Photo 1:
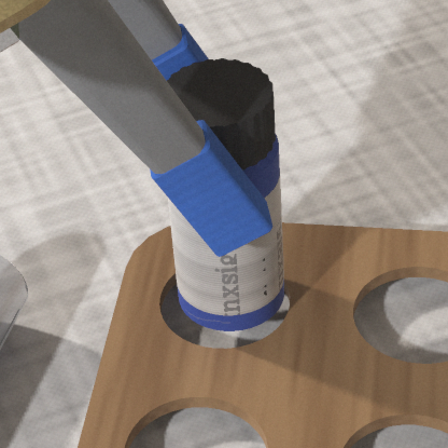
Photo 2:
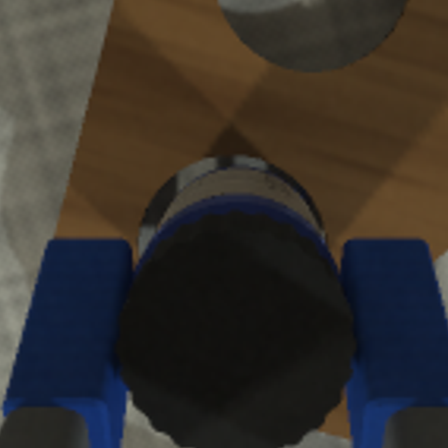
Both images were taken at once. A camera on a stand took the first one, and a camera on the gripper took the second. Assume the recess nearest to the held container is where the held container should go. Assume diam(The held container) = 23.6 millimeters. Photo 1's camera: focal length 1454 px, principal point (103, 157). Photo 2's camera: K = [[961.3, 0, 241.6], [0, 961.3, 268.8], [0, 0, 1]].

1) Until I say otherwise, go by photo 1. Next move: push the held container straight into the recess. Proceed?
Yes. It's lined up and straight, so push it straight in.
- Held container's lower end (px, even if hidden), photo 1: (231, 299)
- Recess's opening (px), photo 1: (224, 300)
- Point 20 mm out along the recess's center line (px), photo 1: (219, 234)
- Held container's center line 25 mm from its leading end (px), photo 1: (225, 215)
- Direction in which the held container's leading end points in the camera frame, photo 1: [0.11, 0.77, 0.63]
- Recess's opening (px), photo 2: (232, 250)
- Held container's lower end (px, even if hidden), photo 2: (238, 242)
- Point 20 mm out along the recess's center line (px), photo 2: (230, 277)
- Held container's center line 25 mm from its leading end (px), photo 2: (237, 275)
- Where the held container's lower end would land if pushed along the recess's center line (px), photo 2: (238, 240)
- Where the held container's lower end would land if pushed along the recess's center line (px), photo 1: (231, 302)
